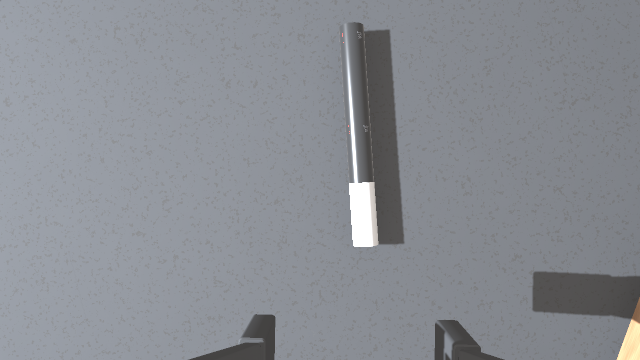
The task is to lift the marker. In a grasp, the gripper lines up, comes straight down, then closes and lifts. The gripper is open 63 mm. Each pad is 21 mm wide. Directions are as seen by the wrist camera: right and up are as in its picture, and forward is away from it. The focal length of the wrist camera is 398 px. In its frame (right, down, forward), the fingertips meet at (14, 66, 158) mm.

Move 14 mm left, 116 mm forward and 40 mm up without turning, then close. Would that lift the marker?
No.

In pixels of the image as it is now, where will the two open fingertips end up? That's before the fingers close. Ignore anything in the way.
(274, 217) and (365, 219)

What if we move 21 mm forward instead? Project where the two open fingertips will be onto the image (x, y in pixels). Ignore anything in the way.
(280, 325) and (420, 329)

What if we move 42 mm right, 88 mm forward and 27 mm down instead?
(359, 330) and (461, 333)
